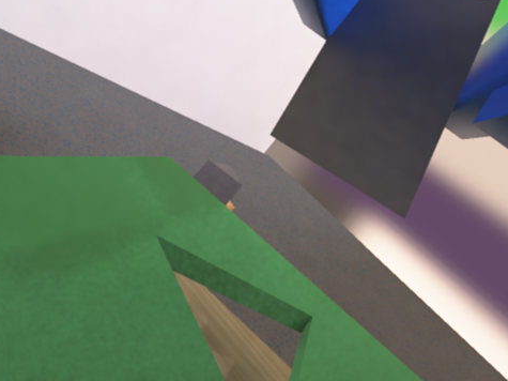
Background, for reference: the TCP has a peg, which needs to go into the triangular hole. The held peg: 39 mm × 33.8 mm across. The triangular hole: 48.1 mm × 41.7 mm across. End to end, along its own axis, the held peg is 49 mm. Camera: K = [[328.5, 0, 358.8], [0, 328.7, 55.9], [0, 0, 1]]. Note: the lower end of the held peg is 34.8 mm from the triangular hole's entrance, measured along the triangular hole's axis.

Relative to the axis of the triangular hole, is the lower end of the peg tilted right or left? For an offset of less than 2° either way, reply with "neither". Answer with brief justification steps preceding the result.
Lower end at (349, 180)
30 mm back along its center line: (404, 72)
If it were straight, that would be at (419, 82)
The difference has a component of 18.4 px left
At about 3.87 px/mm, that's 18.4 / 3.87 = 4.8 mm
Its upper end leans asin(4.8 / 30) = 9° that way, so its lower end points right
=> right
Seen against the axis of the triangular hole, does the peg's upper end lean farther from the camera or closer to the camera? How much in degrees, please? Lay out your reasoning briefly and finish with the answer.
If it were straight, the peg would be seen about 87° from end-on
It's seen about 87° from end-on
Its upper end leans 87 - 87 = 0°
=> 0°
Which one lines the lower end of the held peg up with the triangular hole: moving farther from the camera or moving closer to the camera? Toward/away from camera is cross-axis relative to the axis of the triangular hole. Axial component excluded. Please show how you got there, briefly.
Lower end at (349, 180), triangular hole at (248, 322)
Gap along the axis ≈ 34.8 mm
Pushed straight in, it lands at (249, 321)
Its miss has a component of 1.7 px farther from the camera
Scale that way ≈ 2.62 px/mm
Offset = 1.7 / 2.62 = 0.6 mm
=> closer
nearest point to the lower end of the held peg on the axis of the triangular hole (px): (350, 180)
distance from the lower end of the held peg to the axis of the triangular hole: 0.7 mm
